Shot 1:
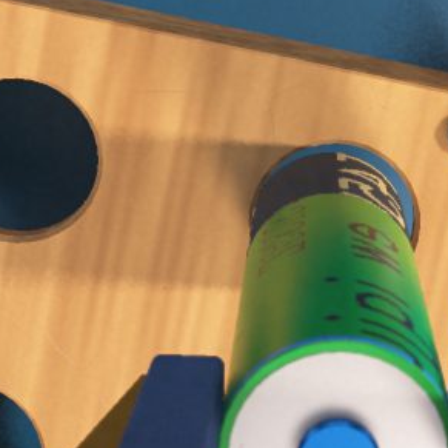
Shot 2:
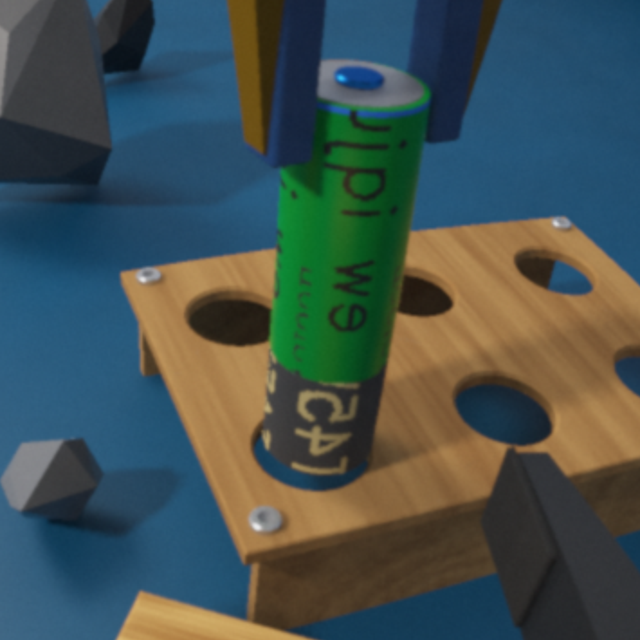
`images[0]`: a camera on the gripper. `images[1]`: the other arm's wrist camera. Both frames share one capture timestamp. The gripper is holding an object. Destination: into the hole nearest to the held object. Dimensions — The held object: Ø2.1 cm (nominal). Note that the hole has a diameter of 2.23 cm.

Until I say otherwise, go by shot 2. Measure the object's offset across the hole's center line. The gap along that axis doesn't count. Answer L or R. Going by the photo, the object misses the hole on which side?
R
